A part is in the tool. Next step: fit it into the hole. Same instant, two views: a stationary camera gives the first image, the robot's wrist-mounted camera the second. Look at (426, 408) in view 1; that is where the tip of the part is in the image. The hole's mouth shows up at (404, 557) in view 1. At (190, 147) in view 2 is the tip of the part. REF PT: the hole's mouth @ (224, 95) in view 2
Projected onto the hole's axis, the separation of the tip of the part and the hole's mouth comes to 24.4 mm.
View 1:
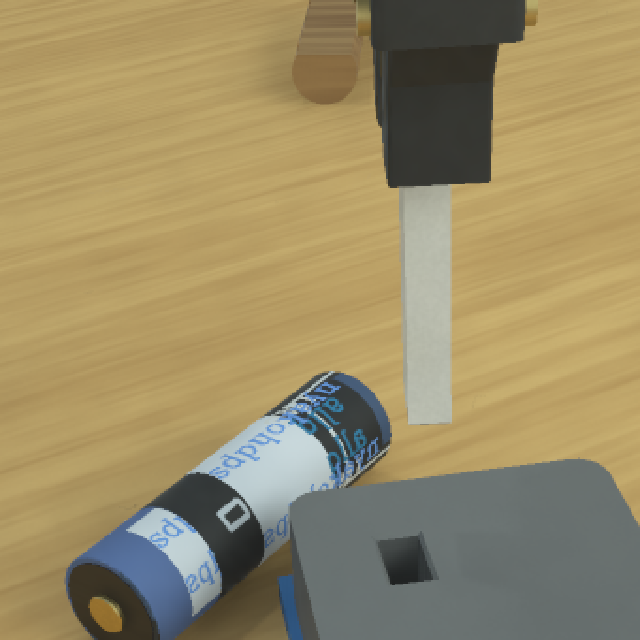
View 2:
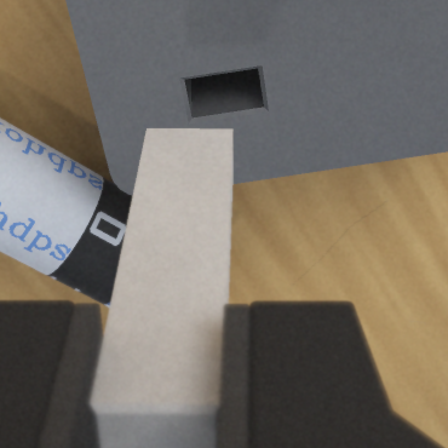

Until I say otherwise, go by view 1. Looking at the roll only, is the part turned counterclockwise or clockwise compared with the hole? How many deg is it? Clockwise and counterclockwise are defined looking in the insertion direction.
8 degrees clockwise
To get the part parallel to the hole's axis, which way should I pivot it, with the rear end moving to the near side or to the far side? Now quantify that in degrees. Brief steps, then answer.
If it were straight, the part would be seen about 57° from end-on
It's seen about 61° from end-on
Its rear end leans 61 - 57 = 4° to the far side, so its tip points to the near side
Answer: 4 degrees to the near side
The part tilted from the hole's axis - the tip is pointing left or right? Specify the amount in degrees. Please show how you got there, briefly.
Tip at (426, 408)
30 mm back along its center line: (424, 223)
If it were straight, that would be at (427, 228)
The difference has a component of 3.1 px left
At about 7.1 px/mm, that's 3.1 / 7.1 = 0.4 mm
Its rear end leans asin(0.4 / 30) = 1° that way, so its tip points right
Answer: 1 degree right
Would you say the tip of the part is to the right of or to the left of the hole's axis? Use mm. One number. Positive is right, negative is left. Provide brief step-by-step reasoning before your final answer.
Tip at (426, 408), hole at (404, 557)
Gap along the axis ≈ 24.4 mm
Pushed straight in, it lands at (426, 535)
Its miss has a component of 21.9 px right
Scale that way ≈ 6.25 px/mm
Offset = 21.9 / 6.25 = 3.5 mm
Answer: 3.5
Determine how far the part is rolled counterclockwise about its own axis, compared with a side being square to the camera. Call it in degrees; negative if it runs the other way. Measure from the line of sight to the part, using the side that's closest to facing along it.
4
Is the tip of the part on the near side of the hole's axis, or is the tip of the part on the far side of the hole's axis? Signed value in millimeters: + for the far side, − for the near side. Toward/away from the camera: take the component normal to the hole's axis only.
5.7
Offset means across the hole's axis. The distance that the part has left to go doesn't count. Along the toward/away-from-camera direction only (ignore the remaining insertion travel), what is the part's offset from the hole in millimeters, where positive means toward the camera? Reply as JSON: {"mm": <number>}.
{"mm": -5.7}
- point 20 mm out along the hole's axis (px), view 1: (403, 453)
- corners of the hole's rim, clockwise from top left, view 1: (376, 538), (417, 532), (433, 577), (390, 582)
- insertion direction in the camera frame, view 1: [0.05, 0.81, 0.59]
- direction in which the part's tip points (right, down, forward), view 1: [0.06, 0.84, 0.54]
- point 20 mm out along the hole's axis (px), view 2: (230, 156)
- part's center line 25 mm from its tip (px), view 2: (178, 256)
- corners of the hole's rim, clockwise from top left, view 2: (184, 81), (258, 69), (264, 108), (191, 119)
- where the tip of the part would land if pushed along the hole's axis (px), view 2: (189, 73)
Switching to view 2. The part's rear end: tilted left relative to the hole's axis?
yes
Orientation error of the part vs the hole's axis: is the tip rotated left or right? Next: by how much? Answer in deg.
4 degrees right
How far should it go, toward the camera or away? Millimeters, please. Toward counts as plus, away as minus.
-4.0 mm
